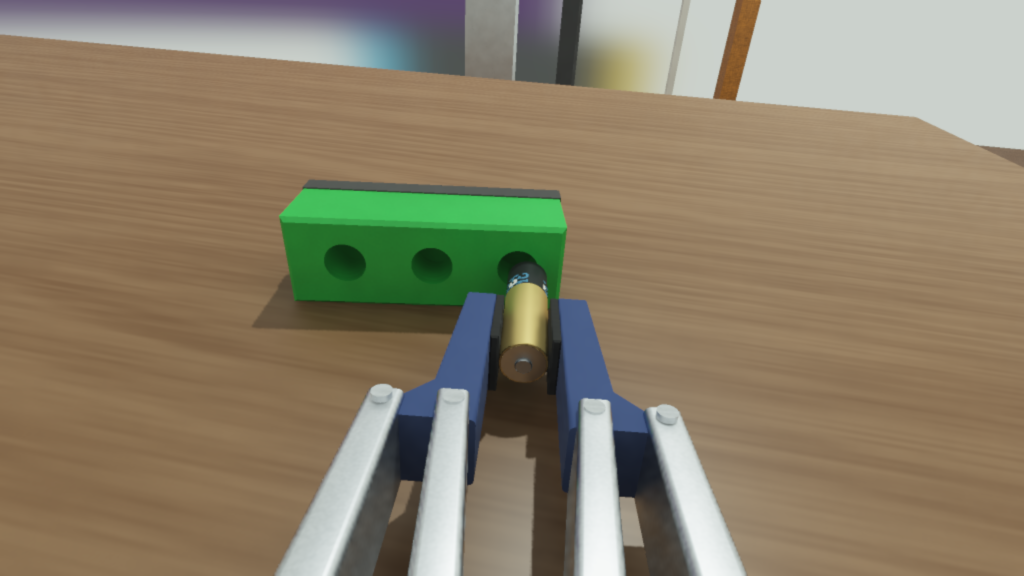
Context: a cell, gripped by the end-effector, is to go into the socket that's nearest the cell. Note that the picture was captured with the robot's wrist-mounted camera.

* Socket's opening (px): x=517, y=269
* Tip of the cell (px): x=527, y=278
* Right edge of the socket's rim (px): x=537, y=267
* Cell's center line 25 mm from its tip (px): x=525, y=315
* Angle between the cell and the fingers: 6 degrees
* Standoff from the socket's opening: 3 mm
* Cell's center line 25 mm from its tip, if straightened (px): x=531, y=316
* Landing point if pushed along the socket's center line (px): x=527, y=274
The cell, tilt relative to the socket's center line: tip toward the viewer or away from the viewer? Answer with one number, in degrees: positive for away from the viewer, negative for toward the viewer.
1
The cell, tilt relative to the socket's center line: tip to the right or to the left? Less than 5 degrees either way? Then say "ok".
ok
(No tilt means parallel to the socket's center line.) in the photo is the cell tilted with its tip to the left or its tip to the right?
right
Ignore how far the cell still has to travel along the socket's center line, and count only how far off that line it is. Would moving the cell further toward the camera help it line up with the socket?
Yes
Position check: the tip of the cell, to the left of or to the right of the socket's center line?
Right
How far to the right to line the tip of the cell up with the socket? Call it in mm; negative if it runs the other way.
-3
